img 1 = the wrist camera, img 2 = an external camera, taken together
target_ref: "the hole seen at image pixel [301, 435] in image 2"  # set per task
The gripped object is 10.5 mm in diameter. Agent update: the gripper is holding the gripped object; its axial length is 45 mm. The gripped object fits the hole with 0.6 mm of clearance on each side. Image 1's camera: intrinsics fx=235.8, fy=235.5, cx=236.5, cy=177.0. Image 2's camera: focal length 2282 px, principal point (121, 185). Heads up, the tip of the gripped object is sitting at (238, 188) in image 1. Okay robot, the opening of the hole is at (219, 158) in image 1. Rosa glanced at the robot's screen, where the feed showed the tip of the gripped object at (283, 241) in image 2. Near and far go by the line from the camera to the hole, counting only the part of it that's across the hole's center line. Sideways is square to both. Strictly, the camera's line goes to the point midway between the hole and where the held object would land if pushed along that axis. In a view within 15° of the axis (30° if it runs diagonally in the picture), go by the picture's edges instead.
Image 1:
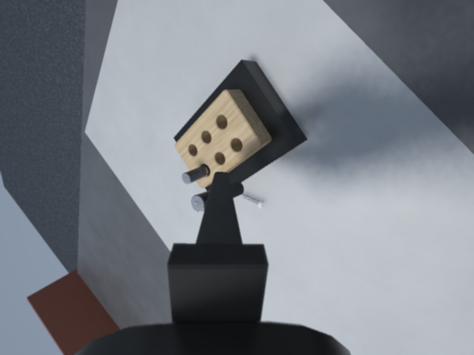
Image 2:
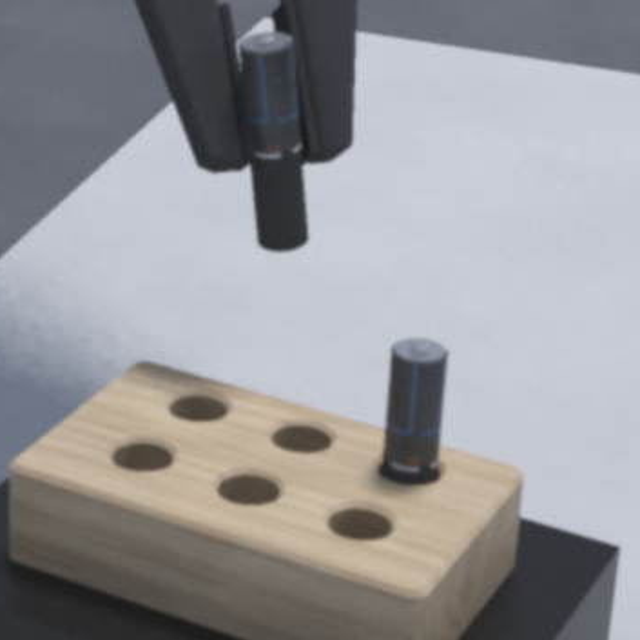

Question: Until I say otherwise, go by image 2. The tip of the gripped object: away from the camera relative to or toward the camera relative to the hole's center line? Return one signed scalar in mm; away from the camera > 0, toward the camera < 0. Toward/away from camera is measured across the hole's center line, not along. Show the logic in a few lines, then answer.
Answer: Image 2: tip at (283, 241), hole at (301, 435)
Image 1: tip at (238, 188), hole at (219, 158)
Let g be the gap along the axis, d the offset away from image 2's camera, and s the offset to the right in image 2
s ≈ -6.0 mm
In image 2 it looks 38.8 mm out along the axis: 0.87 g + 0.48 d = 38.8
In image 1 it looks -4.6 mm out along the axis: 0.65 g - 0.46 d + 0.6 s = -4.6
Solving: g = 24.4 mm, d = 36.6 mm
So: 36.6

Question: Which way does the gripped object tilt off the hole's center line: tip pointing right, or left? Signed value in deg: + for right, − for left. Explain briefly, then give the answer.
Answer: Tip at (283, 241)
30 mm back along its center line: (271, 106)
If it were straight, that would be at (291, 102)
The difference has a component of 19.7 px left
At about 5.08 px/mm, that's 19.7 / 5.08 = 3.9 mm
Its tail end leans asin(3.9 / 30) = 7° that way, so its tip points right
So: 7

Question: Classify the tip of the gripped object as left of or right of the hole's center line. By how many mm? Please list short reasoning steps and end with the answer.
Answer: Tip at (283, 241), hole at (301, 435)
Gap along the axis ≈ 24.2 mm
Pushed straight in, it lands at (277, 347)
Its miss has a component of 30.0 px left
Scale that way ≈ 5.02 px/mm
Offset = 30.0 / 5.02 = 6.0 mm
So: left, 6.0 mm

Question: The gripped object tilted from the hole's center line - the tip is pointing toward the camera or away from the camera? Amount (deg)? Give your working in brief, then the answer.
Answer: Tip at (283, 241)
30 mm back along its center line: (271, 106)
If it were straight, that would be at (291, 102)
The difference has a component of 3.8 px toward the camera
At about 1.81 px/mm, that's 3.8 / 1.81 = 2.1 mm
Its tail end leans asin(2.1 / 30) = 4° that way, so its tip points away from the camera
So: away, 4 degrees

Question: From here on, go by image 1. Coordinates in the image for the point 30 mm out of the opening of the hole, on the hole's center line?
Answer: (195, 168)

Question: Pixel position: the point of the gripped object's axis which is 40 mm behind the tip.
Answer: (201, 202)

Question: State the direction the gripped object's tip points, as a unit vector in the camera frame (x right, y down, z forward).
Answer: [0.55, -0.17, 0.82]

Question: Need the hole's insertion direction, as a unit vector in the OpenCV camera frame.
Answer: [0.55, -0.31, 0.78]

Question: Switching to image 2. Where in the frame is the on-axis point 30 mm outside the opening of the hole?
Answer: (310, 294)

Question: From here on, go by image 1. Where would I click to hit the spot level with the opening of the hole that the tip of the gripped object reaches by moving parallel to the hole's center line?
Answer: (254, 178)

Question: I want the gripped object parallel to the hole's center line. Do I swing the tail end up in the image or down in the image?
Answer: down

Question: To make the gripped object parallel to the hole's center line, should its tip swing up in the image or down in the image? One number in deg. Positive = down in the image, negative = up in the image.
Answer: -7
